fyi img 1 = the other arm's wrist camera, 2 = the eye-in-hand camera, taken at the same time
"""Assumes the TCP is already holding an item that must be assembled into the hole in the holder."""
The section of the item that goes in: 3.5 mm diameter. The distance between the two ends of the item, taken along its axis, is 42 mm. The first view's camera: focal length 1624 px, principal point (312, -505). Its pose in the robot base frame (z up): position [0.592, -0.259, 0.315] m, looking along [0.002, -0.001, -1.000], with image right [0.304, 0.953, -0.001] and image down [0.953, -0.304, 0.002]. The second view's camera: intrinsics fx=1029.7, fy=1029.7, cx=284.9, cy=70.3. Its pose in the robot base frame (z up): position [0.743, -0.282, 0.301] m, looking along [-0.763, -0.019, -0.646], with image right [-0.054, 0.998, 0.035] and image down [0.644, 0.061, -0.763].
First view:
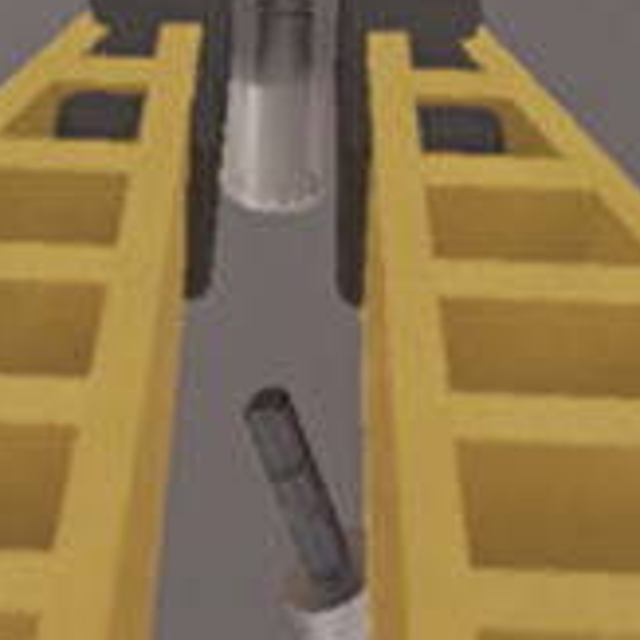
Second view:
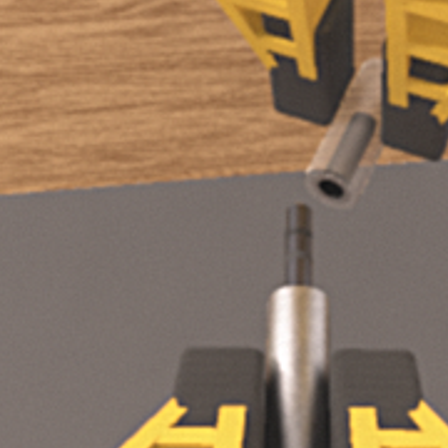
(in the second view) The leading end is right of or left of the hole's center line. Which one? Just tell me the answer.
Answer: Left
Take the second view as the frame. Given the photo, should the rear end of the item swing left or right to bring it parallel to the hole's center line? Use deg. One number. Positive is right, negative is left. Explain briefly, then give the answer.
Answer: Leading end at (299, 208)
30 mm back along its center line: (297, 429)
If it were straight, that would be at (196, 407)
The difference has a component of 99.6 px right
At about 9.01 px/mm, that's 99.6 / 9.01 = 11.1 mm
Its rear end leans asin(11.1 / 30) = 22° that way, so its leading end points left
=> -22
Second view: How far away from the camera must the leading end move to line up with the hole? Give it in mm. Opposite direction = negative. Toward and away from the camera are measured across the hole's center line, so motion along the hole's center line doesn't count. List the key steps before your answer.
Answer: The second view: leading end at (299, 208), hole at (331, 188)
The first view: leading end at (264, 398), hole at (278, 181)
Let g be the gap along the axis, d the offset away from the second view's camera, and s the offset to the right in the second view
s ≈ -2.7 mm
In the second view it looks 4.2 mm out along the axis: 0.82 g + 0.58 d + 0.01 s = 4.2
In the first view it looks 14.1 mm out along the axis: 0.87 g - 0.47 d - 0.12 s = 14.1
Solving: g = 11.2 mm, d = -8.6 mm
=> 8.6
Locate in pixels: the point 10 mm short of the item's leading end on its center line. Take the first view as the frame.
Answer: (312, 520)
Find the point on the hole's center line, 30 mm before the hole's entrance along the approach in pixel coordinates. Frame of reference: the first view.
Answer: (264, 549)
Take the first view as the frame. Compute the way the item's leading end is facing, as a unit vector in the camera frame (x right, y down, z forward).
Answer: [-0.34, -0.93, -0.11]
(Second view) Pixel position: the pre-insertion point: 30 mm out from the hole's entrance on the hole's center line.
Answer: (244, 364)
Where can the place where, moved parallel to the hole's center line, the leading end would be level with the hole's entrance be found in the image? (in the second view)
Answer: (330, 147)
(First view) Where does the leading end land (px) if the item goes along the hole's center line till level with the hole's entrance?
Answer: (270, 249)
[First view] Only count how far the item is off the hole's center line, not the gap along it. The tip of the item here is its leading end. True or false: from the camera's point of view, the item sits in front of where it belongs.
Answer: True
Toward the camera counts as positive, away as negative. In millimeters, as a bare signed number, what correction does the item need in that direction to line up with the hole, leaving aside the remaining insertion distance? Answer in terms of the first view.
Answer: -9.0
